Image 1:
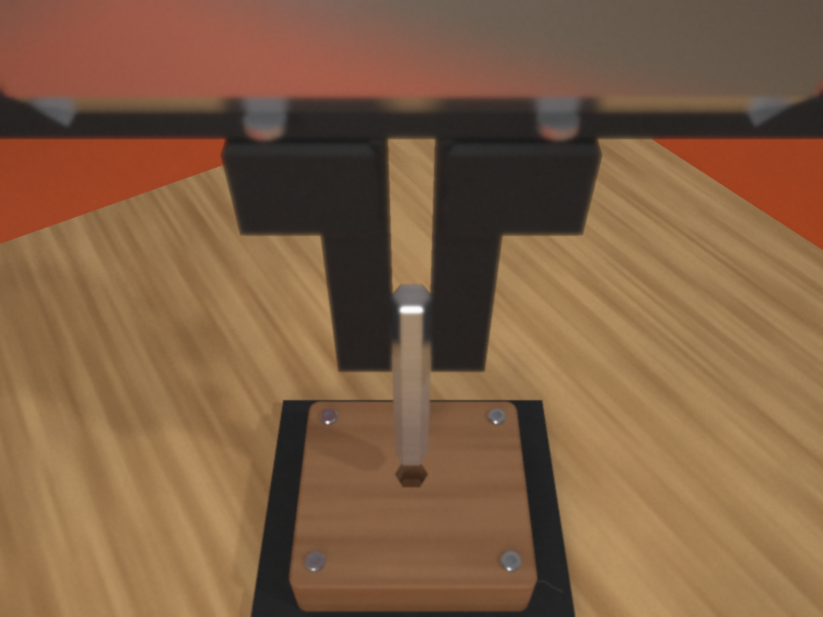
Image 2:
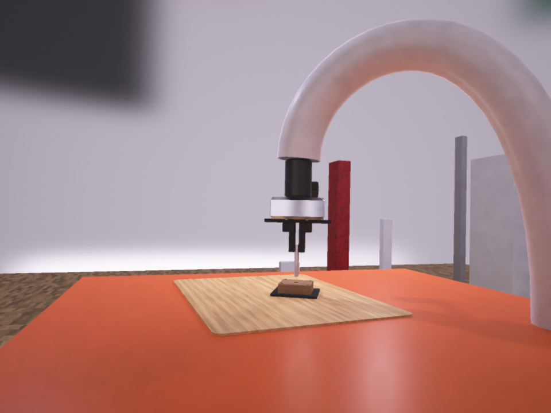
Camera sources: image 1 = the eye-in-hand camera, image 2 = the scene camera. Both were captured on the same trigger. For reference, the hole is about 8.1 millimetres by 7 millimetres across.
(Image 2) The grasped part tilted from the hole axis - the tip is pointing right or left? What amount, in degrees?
0 degrees
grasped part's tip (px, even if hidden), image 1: (411, 453)
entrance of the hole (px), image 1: (411, 474)
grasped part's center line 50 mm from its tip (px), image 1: (411, 307)
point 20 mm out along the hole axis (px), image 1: (411, 429)
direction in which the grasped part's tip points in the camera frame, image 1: [0.00, 0.67, 0.74]
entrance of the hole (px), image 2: (296, 282)
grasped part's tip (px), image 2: (296, 276)
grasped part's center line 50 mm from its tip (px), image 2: (296, 246)
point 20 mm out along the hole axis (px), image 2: (296, 270)
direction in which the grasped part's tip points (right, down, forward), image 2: [-0.02, 1.00, -0.02]
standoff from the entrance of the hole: 10.0 mm
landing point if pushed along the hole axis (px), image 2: (296, 282)
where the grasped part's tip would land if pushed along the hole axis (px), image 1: (411, 475)
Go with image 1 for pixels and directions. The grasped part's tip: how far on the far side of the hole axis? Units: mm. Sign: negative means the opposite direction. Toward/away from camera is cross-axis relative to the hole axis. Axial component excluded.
-0.2
